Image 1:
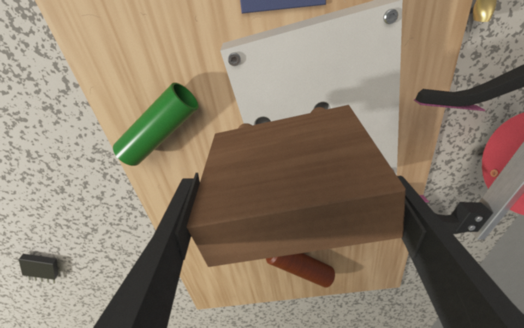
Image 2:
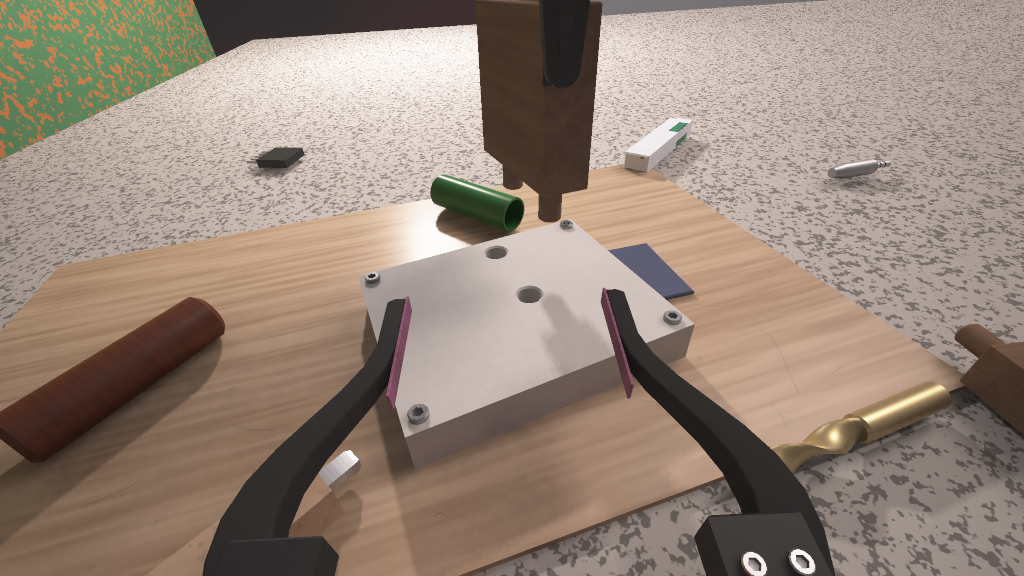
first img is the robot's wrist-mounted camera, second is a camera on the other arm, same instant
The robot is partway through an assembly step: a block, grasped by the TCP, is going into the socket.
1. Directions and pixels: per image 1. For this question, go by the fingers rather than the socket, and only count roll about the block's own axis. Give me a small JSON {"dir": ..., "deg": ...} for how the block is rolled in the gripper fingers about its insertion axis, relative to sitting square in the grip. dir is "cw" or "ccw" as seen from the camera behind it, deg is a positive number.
{"dir": "ccw", "deg": 12}

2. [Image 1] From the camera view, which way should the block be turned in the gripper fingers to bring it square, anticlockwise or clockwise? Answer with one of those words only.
clockwise

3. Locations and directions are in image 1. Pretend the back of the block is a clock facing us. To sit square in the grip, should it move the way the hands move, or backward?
It should move the way the hands move, 12°.

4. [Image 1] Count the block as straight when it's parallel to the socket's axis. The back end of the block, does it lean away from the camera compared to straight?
No

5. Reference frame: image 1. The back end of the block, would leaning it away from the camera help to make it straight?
Yes

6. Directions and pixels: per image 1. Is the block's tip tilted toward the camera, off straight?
No.

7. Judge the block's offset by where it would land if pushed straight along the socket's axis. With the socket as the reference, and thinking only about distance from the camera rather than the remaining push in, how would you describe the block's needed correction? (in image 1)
Further from the camera

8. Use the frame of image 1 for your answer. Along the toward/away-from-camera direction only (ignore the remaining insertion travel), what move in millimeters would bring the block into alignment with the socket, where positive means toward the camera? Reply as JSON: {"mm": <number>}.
{"mm": -12}

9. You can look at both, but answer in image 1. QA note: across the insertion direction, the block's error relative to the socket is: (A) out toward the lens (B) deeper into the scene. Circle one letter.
A

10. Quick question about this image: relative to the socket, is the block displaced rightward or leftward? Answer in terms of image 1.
It's displaced leftward.

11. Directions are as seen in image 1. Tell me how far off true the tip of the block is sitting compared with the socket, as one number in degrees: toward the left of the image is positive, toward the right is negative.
-2°

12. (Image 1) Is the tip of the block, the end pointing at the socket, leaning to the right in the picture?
Yes

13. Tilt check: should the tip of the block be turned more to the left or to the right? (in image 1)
left
